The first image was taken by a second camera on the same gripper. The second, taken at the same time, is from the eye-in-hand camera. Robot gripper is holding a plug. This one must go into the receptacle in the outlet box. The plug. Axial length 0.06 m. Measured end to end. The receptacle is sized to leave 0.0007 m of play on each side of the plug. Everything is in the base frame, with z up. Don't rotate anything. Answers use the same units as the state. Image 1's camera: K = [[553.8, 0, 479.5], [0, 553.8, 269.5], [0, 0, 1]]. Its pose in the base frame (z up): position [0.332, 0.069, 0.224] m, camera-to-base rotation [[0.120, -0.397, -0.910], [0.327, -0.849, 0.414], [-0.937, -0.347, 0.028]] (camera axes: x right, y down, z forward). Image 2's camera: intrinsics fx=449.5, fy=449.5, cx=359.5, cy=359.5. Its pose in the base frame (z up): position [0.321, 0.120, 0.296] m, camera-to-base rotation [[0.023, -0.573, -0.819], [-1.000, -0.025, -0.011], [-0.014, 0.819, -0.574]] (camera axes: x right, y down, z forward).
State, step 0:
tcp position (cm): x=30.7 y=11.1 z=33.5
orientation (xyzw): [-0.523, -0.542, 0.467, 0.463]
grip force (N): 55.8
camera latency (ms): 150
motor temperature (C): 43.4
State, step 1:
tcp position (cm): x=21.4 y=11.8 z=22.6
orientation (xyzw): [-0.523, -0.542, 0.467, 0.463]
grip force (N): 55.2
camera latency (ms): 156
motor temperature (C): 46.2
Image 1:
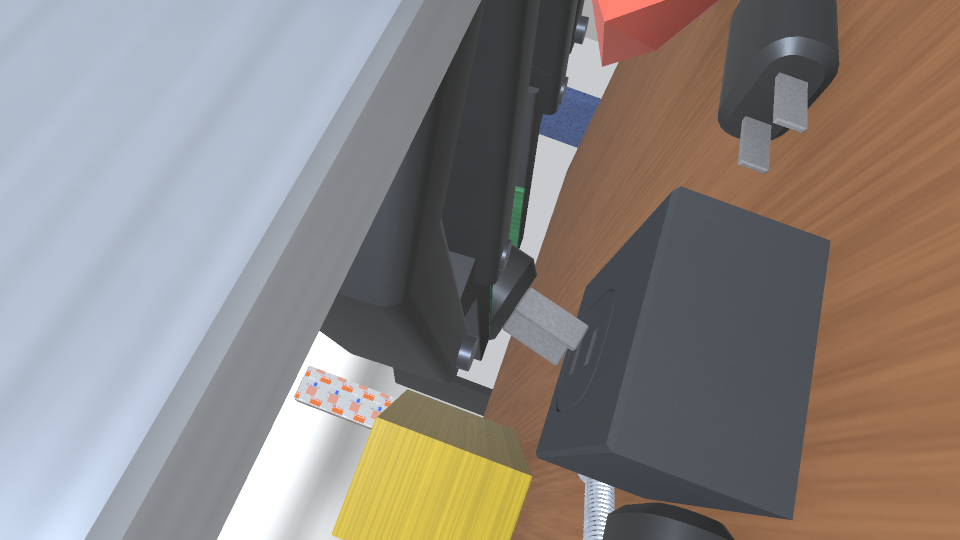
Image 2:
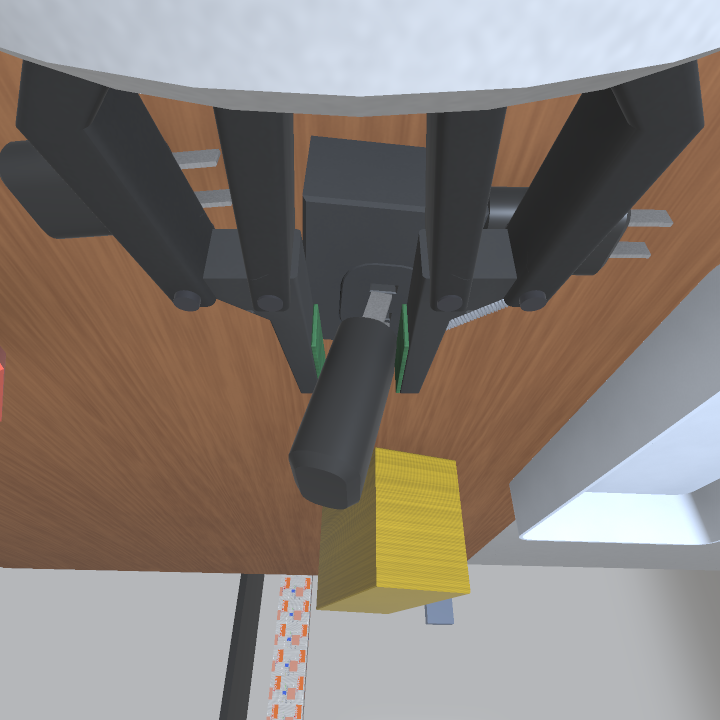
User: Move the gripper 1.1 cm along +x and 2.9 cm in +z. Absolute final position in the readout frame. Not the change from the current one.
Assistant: x=22.5 y=11.8 z=25.5

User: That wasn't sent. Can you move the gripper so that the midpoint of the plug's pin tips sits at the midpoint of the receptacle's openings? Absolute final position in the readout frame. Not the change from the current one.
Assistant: x=21.4 y=11.8 z=22.3
